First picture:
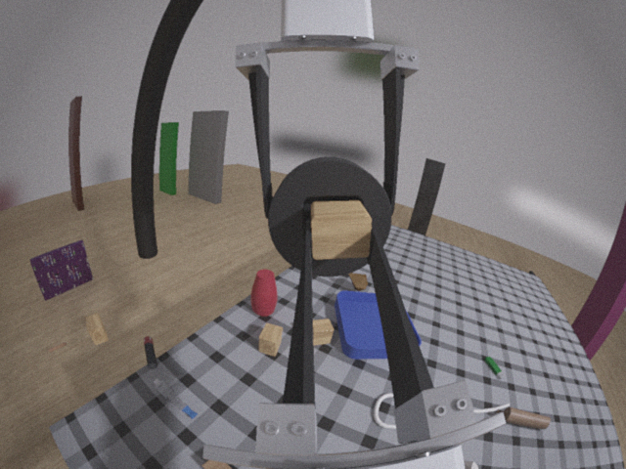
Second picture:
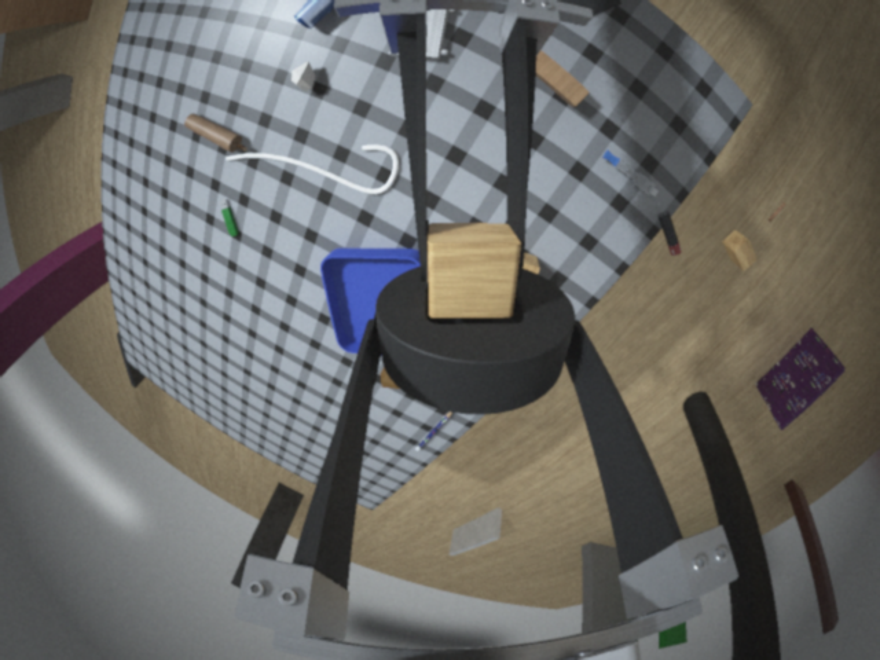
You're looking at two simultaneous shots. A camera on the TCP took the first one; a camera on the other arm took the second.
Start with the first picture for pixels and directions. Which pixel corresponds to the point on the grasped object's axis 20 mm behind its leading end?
x=339, y=231
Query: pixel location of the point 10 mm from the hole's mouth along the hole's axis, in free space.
x=334, y=225
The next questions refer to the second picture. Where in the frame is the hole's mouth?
x=474, y=301
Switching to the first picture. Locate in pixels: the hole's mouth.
x=332, y=219
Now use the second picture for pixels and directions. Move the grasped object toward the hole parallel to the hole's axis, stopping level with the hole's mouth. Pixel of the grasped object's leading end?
x=468, y=301
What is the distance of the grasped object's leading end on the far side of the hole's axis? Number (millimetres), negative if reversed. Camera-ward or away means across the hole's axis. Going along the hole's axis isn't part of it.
-0.5
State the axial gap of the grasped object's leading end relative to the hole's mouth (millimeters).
0.3
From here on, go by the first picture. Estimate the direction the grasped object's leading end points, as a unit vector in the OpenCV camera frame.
[-0.01, -0.40, 0.91]
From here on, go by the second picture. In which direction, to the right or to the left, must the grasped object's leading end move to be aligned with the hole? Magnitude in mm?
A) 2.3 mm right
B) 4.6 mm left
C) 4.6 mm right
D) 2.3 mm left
A
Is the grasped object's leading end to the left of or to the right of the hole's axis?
left
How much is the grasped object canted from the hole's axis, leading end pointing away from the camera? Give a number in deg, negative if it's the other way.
0.0
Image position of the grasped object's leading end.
x=468, y=301
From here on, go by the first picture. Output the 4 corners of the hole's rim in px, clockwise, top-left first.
x=302, y=198, x=362, y=196, x=360, y=240, x=304, y=242
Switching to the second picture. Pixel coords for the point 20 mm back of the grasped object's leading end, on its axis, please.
x=471, y=256
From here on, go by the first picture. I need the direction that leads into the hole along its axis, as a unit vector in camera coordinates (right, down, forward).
[-0.01, -0.40, 0.91]
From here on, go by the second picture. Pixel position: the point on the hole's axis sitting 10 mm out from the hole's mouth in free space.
x=475, y=280
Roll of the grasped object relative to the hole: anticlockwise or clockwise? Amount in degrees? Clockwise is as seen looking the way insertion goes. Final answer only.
0.0°
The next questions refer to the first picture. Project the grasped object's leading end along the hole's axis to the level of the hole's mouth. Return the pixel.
x=336, y=219
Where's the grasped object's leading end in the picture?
x=336, y=219
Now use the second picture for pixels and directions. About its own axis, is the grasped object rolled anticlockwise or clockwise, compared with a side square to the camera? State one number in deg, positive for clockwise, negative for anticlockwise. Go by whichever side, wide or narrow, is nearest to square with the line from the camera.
-6.5
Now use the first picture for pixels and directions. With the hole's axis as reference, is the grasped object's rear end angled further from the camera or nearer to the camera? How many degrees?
0.0°
